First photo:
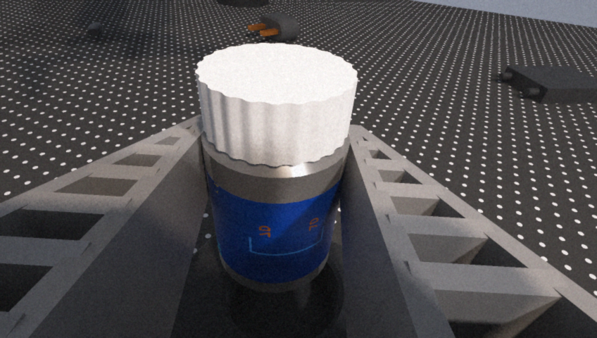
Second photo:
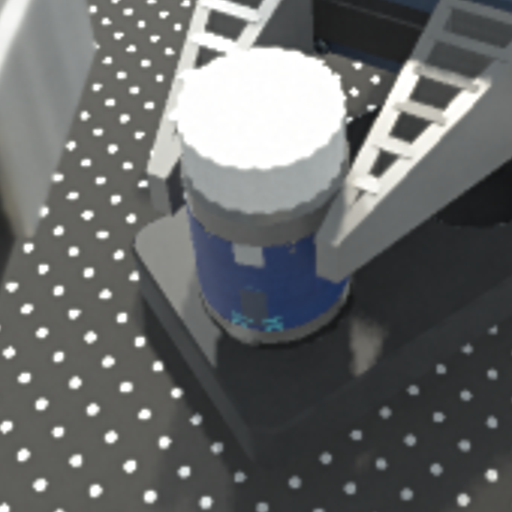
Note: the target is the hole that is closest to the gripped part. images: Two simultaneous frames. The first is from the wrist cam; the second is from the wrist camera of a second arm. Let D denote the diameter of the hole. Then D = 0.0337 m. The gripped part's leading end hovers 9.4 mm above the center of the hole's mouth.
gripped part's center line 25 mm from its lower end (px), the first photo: [276, 182]
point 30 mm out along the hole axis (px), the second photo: [273, 192]
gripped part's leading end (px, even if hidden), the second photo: [276, 282]
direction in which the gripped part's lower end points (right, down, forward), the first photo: [-0.06, 0.78, 0.62]
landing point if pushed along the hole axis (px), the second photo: [278, 307]
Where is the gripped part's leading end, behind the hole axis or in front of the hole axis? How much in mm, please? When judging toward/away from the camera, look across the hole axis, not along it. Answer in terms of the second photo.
in front, 7.4 mm
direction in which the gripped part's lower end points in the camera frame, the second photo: [0.00, 0.76, 0.66]
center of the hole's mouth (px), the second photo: [280, 279]
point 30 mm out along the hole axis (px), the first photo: [287, 215]
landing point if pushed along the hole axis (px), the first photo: [274, 265]
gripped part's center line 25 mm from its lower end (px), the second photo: [269, 207]
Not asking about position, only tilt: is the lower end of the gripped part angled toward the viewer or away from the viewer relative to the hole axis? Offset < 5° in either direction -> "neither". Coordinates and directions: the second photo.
neither
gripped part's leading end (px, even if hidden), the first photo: [274, 246]
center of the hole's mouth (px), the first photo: [283, 285]
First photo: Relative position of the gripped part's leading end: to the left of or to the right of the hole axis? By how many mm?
left, 3.0 mm
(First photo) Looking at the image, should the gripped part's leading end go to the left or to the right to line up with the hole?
right
